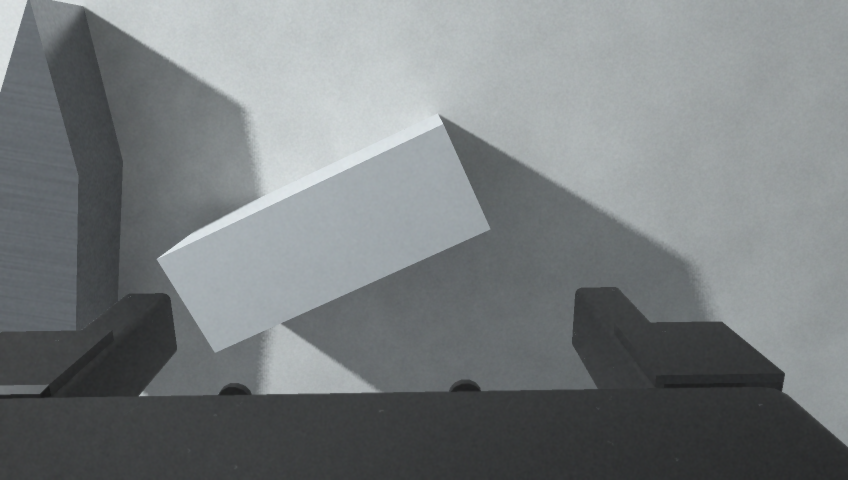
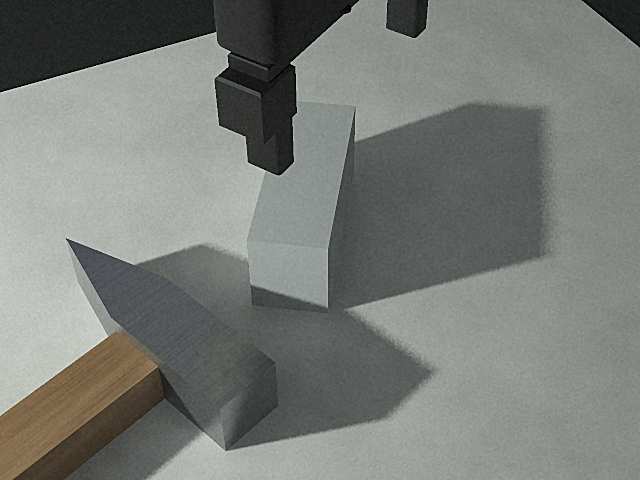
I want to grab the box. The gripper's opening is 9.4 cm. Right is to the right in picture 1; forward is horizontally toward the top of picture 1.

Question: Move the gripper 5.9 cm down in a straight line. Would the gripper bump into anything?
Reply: Yes
